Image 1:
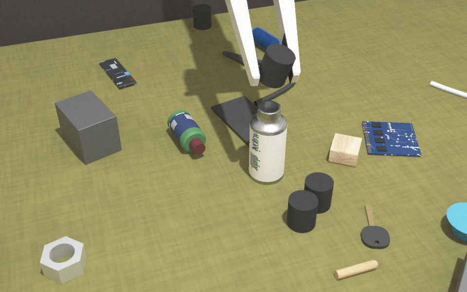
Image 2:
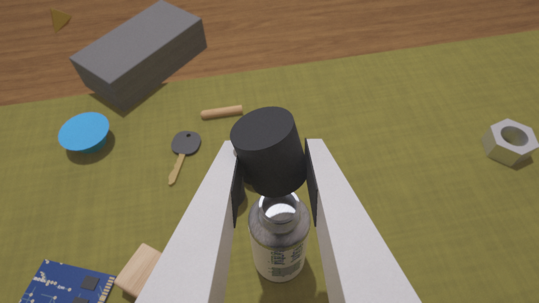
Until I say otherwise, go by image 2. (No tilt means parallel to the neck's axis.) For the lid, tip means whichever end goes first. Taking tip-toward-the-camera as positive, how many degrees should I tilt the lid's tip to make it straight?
-12 degrees
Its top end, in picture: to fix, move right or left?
right
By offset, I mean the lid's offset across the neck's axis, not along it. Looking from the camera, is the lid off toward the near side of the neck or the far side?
Near side
